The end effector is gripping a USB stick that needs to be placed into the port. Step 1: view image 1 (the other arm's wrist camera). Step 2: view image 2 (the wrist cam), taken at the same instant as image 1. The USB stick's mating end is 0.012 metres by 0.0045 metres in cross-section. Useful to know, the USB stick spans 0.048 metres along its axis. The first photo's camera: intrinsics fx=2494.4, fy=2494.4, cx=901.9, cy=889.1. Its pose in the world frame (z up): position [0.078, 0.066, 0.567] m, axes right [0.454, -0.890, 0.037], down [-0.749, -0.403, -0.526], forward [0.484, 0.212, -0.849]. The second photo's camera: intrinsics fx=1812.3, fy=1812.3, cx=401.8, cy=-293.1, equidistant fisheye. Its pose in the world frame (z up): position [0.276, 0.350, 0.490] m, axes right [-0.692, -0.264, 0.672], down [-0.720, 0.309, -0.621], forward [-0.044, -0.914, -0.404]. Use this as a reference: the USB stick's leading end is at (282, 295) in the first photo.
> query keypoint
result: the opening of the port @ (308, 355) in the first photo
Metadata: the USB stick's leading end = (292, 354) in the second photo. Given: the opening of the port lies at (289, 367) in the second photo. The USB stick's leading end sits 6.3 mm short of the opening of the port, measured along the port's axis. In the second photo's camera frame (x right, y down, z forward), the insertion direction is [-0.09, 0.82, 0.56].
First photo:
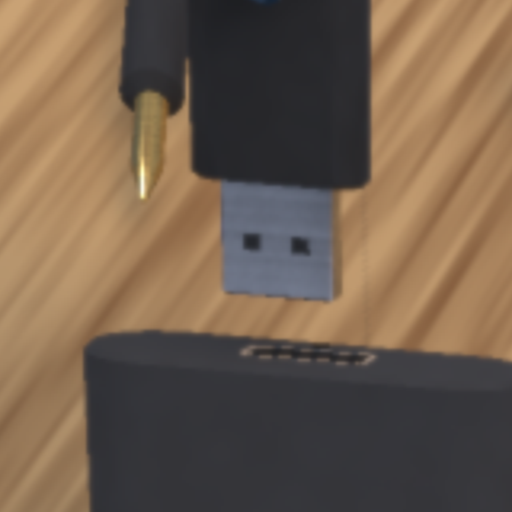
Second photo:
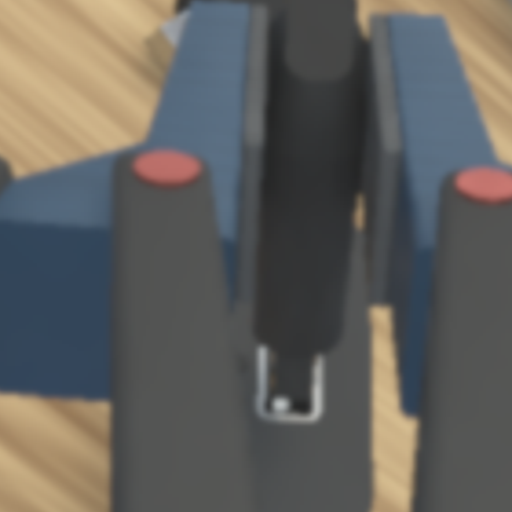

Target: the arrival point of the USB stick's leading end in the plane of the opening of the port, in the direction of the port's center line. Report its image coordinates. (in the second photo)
(289, 388)

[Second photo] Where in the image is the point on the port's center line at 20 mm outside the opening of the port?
(300, 253)

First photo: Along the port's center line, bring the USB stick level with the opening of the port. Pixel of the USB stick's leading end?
(283, 353)

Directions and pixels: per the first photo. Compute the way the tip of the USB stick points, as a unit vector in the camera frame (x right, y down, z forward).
[-0.08, 0.93, 0.36]

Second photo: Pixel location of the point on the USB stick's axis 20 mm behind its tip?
(302, 235)

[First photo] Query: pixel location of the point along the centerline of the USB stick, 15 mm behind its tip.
(280, 152)

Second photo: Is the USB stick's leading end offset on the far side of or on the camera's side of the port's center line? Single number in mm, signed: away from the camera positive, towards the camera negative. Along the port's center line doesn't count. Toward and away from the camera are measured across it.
-3

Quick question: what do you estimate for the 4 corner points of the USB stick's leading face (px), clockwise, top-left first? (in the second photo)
(272, 308), (315, 310), (313, 402), (269, 400)

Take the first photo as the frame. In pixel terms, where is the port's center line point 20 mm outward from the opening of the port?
(306, 166)

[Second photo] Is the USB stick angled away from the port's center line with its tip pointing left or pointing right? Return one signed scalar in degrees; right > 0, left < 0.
0.3
